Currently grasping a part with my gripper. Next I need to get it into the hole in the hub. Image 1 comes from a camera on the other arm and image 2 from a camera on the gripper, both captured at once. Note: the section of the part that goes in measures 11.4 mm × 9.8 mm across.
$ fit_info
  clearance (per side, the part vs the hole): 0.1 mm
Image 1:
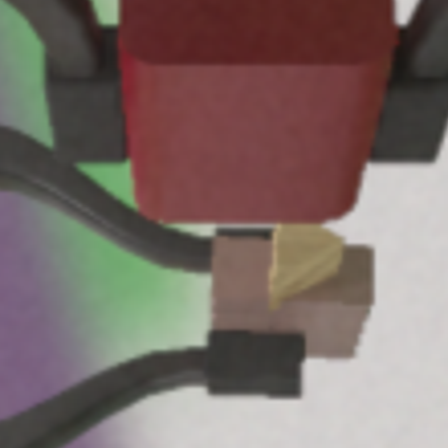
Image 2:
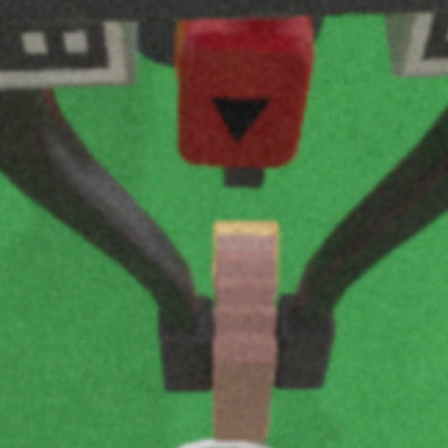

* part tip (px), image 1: (299, 235)
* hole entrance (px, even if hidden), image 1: (248, 141)
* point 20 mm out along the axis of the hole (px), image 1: (242, 221)
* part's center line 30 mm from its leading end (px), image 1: (285, 313)
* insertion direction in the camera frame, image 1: [-0.01, -0.38, -0.92]
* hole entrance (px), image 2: (239, 114)
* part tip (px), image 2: (245, 235)
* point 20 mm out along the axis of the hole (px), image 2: (244, 190)
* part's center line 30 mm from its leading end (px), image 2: (243, 365)
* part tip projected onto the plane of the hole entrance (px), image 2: (240, 152)
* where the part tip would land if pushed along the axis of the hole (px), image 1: (313, 147)
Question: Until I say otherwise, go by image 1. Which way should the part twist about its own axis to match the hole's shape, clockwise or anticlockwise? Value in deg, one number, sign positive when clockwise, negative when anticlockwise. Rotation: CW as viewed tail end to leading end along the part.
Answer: 4
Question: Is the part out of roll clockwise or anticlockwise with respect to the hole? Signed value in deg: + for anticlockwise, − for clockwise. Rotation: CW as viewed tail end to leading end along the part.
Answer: 4
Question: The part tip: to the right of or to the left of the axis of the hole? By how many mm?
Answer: right, 8.2 mm
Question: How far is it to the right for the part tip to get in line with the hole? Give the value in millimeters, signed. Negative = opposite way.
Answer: -8.2
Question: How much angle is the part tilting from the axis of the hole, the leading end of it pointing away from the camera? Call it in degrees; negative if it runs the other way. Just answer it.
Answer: -4
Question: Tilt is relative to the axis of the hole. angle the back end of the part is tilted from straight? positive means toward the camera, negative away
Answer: -4°
